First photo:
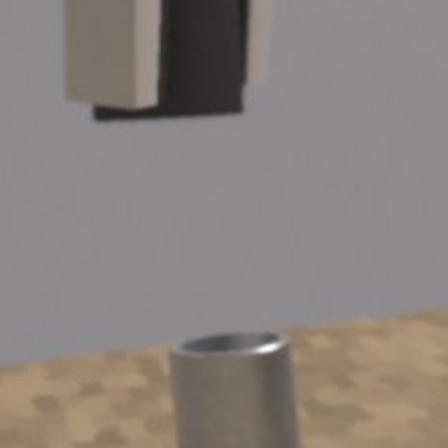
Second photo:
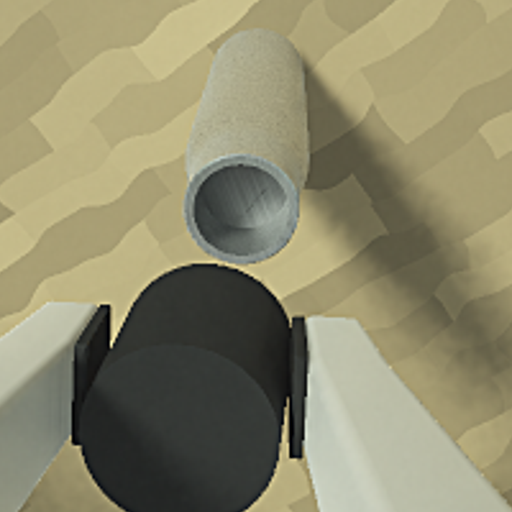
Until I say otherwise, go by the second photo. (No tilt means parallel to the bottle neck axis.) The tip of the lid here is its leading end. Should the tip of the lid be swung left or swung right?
It should be swung left.
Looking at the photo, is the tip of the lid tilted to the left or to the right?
To the right.
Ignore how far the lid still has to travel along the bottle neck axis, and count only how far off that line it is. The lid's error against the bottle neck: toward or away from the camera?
Away
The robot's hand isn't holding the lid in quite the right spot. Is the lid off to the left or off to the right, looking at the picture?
It's off to the left.
